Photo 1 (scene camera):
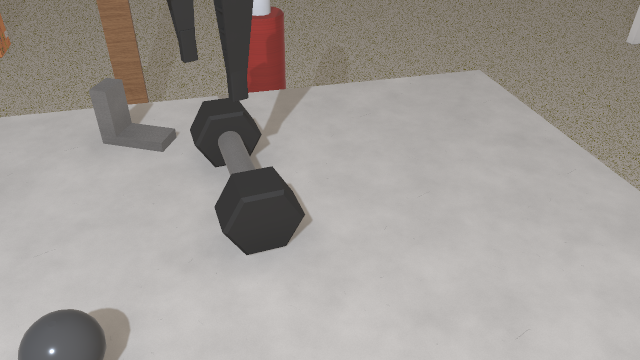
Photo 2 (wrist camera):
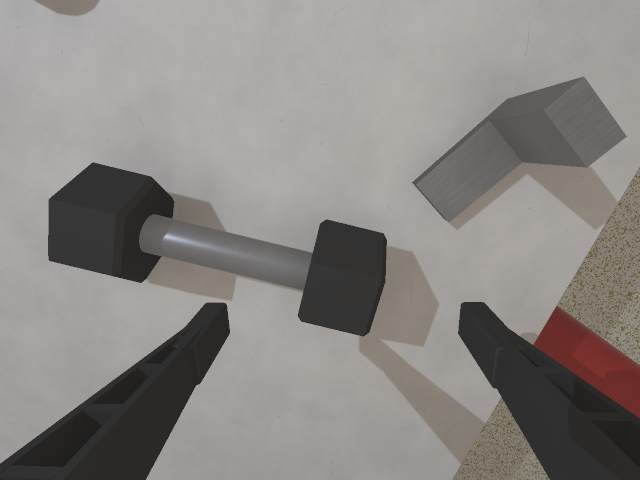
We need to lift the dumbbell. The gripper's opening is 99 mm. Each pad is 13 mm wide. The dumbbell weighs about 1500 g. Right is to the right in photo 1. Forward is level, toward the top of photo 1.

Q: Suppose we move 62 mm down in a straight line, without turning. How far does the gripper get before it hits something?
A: About 52 mm
